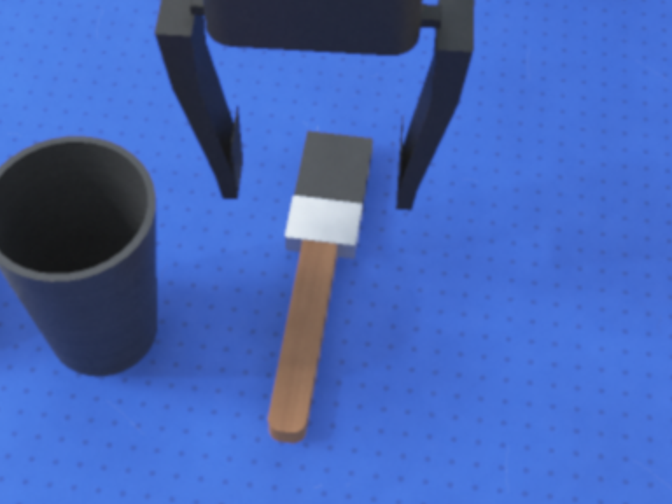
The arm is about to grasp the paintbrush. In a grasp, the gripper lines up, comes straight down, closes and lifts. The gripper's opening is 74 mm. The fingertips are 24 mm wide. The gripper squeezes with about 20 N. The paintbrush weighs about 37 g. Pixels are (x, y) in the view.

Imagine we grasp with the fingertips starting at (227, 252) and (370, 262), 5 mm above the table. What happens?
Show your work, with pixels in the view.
Way in: clear.
The fingers overlap it by 8 mm from their tips.
Width at the pads: 35 mm
Once gripped, the pads press on it head-on.
Weight: about 37 g
Center of mass: (318, 255), 2 mm horizontally from the middle of where it's gripped
The pads can hold that.
Answer: It's held firmly, and lifts cleanly.
